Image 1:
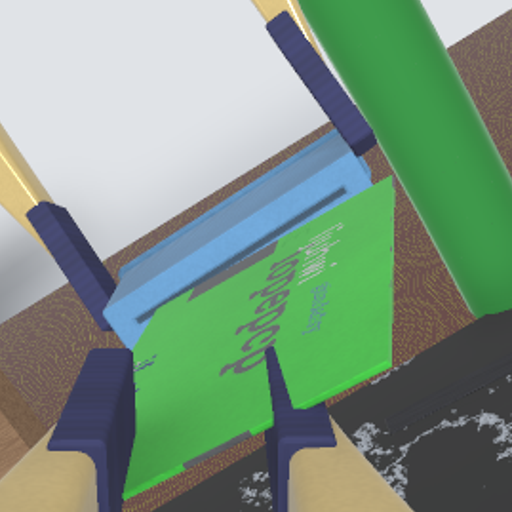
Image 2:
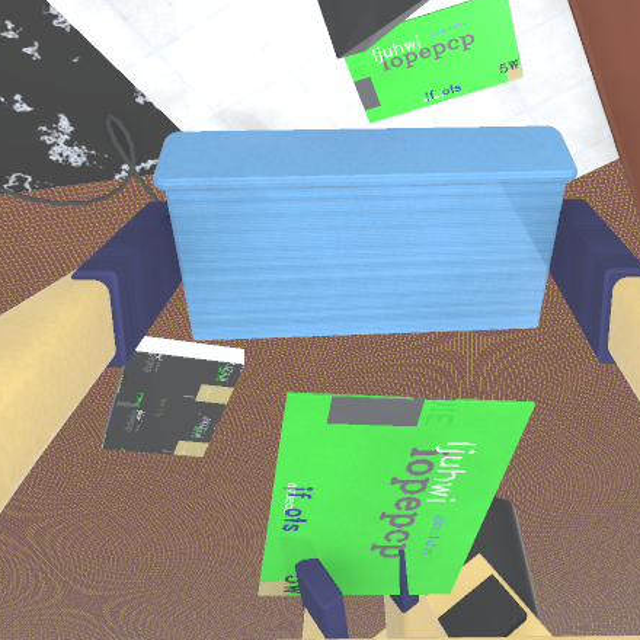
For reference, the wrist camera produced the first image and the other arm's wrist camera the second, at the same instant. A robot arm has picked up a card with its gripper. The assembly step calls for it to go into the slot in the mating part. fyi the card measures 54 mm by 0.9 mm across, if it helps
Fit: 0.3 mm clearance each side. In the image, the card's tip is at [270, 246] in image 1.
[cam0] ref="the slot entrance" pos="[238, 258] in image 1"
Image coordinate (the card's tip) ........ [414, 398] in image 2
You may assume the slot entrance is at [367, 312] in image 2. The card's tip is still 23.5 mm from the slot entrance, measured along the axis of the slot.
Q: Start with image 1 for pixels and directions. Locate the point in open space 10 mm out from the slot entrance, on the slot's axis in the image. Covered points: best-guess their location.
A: [237, 268]
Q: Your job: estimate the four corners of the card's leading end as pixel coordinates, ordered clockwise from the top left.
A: [163, 305], [385, 177], [388, 181], [165, 308]
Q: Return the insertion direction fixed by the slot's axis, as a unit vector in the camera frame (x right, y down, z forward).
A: [0.02, -0.33, 0.95]
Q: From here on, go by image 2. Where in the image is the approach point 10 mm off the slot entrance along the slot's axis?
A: [367, 346]
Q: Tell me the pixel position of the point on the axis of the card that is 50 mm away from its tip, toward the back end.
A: [376, 524]
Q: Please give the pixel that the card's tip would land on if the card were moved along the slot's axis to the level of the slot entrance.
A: [419, 320]
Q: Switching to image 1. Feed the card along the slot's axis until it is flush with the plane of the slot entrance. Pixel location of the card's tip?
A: [270, 222]
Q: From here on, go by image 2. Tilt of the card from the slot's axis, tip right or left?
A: Right
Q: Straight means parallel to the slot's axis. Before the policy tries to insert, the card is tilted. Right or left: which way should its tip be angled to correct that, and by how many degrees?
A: Left, 8.5 degrees
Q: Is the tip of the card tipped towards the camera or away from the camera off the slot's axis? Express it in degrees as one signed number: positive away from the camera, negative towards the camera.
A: 0.2
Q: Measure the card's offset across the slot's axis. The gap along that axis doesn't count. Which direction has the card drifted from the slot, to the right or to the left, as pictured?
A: It has drifted to the right.
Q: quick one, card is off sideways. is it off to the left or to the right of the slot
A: to the right
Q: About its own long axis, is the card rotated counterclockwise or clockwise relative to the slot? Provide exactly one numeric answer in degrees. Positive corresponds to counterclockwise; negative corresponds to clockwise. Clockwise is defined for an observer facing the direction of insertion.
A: -1.0
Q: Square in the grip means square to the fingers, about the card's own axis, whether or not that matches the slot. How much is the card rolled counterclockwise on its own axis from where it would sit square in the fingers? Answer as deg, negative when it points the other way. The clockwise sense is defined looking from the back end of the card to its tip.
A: 32.3
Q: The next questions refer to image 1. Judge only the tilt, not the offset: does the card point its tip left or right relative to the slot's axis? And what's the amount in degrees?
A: Right, 6.8°
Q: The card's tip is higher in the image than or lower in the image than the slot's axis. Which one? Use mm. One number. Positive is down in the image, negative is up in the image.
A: -7.8
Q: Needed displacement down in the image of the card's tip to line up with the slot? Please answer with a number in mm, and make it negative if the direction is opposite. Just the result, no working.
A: 7.8
